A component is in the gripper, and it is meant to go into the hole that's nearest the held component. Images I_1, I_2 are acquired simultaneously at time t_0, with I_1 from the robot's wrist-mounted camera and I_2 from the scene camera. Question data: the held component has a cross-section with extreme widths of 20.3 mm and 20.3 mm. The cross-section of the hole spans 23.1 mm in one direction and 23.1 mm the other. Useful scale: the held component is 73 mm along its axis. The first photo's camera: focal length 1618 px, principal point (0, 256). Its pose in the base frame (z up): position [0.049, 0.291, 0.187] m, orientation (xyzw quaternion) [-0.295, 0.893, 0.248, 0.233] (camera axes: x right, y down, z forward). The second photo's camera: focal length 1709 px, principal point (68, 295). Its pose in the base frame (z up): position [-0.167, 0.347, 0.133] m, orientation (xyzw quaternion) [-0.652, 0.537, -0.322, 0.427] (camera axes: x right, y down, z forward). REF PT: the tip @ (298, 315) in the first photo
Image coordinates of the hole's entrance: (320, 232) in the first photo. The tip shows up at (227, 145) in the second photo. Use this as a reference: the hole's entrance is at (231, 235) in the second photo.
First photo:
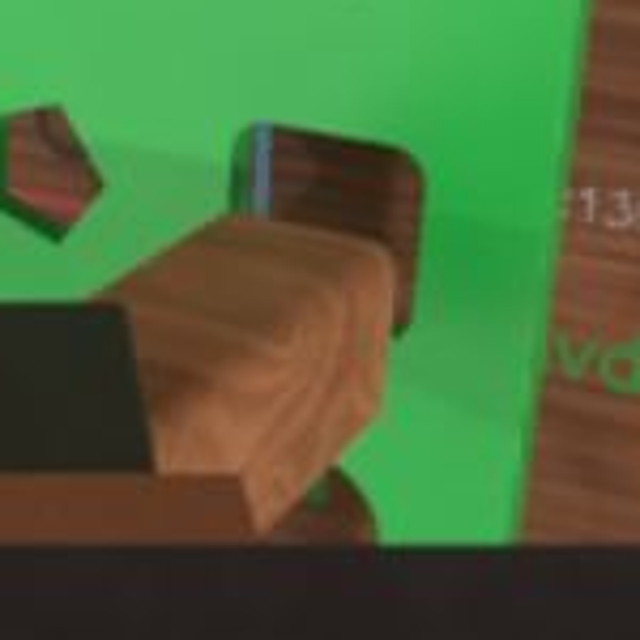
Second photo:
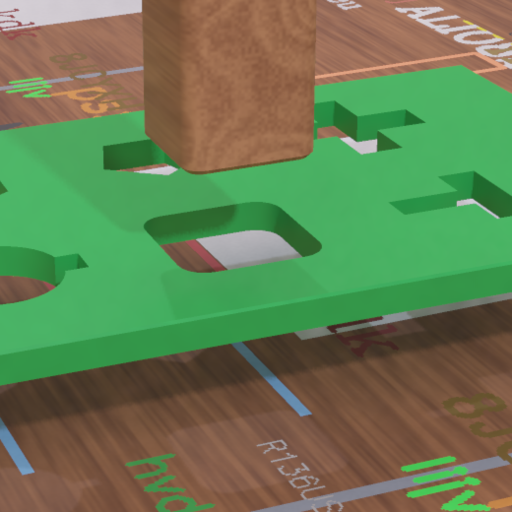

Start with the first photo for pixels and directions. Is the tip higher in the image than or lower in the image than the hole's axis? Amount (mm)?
2.8 mm lower
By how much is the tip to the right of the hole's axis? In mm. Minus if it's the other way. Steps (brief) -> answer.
Tip at (298, 315), hole at (320, 232)
Gap along the axis ≈ 16.9 mm
Pushed straight in, it lands at (362, 264)
Its miss has a component of 45.0 px to the right
Scale that way ≈ 8.63 px/mm
Offset = 45.0 / 8.63 = 5.2 mm
Answer: 5.2
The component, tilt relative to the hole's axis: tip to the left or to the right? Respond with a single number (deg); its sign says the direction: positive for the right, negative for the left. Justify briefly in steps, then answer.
Tip at (298, 315)
30 mm back along its center line: (155, 428)
If it were straight, that would be at (155, 428)
The difference has a component of 0.0 px to the right
At about 10.37 px/mm, that's 0.0 / 10.37 = 0.0 mm
Its back end leans asin(0.0 / 30) = 0° that way
Answer: 0
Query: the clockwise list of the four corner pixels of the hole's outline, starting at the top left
(233, 116), (430, 151), (410, 350), (222, 303)
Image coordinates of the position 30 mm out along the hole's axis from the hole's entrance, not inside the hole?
(194, 322)
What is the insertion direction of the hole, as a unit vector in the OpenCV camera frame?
[0.56, -0.30, 0.77]
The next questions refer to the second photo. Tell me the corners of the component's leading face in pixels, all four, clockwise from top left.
(146, 134), (260, 117), (312, 157), (191, 176)
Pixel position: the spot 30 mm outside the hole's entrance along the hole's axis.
(231, 48)
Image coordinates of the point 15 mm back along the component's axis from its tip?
(227, 47)
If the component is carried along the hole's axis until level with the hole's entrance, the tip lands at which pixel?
(227, 251)
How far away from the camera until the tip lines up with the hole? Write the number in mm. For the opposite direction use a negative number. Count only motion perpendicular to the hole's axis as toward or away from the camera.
5.9
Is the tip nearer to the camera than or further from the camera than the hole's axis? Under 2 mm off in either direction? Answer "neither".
Nearer
